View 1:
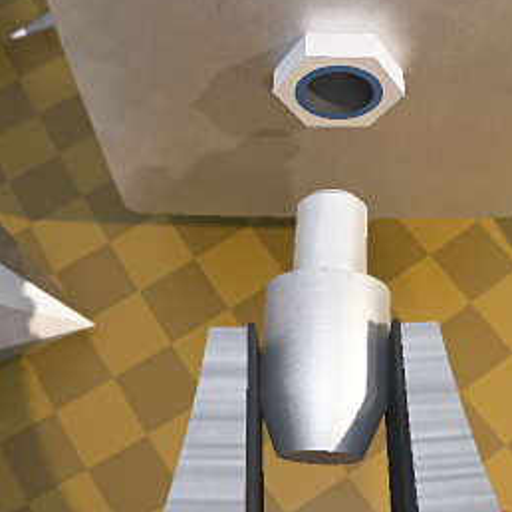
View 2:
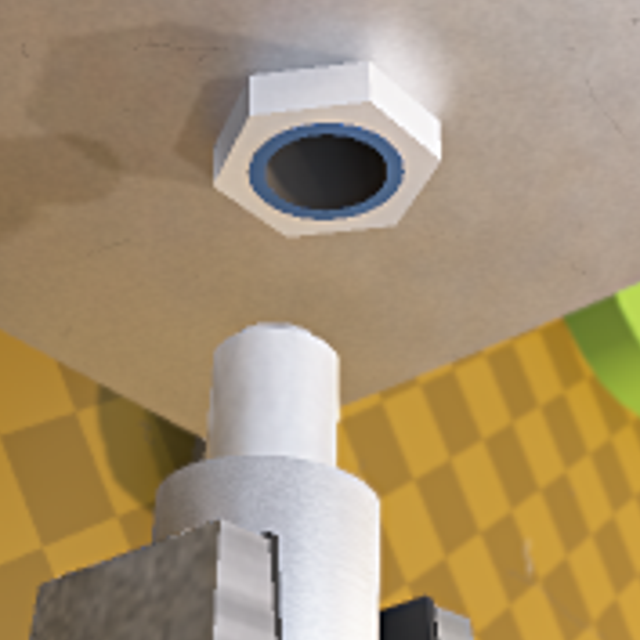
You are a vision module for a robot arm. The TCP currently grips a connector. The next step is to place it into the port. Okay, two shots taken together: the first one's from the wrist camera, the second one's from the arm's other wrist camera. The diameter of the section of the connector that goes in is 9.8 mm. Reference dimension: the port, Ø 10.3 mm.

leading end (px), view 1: (332, 200)
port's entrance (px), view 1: (338, 93)
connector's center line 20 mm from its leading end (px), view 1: (326, 335)
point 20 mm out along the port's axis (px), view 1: (339, 213)
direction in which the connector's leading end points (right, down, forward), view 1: [0.05, -0.82, 0.57]
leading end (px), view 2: (276, 346)
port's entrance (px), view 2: (326, 173)
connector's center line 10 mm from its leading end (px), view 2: (270, 459)
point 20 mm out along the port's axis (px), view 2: (331, 381)
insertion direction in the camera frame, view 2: [0.01, -0.78, 0.62]
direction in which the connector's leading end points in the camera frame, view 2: [0.06, -0.77, 0.63]
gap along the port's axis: 15 mm
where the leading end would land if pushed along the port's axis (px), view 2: (277, 191)
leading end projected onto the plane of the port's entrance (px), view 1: (332, 112)

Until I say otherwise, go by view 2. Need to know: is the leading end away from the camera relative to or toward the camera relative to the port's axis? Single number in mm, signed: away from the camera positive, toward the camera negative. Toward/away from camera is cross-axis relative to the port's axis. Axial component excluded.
2

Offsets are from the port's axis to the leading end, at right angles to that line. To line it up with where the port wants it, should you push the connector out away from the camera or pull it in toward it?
Pull in

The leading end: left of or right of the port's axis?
left

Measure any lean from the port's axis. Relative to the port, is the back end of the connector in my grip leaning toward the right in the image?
No

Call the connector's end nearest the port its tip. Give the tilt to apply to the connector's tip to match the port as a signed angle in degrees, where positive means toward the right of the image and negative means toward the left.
-2°
